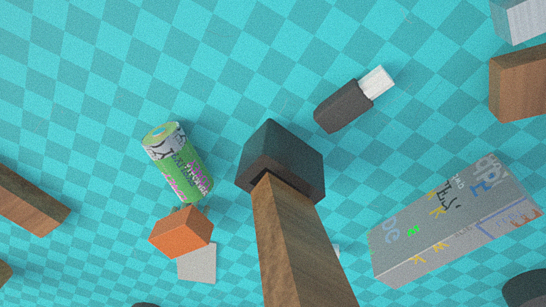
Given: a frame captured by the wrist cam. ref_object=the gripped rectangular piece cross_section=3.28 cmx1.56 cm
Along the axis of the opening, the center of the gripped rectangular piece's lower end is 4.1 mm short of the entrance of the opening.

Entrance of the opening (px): (279, 189)
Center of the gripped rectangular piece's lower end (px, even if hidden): (281, 195)
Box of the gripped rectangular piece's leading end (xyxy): [253, 173, 308, 216]
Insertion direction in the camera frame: [0.08, -0.60, 0.80]
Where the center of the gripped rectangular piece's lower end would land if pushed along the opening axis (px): (281, 190)
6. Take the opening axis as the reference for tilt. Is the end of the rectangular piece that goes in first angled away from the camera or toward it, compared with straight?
away
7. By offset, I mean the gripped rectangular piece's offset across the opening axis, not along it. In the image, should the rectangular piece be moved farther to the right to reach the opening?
No
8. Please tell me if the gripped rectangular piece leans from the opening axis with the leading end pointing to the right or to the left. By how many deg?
Left, 10°
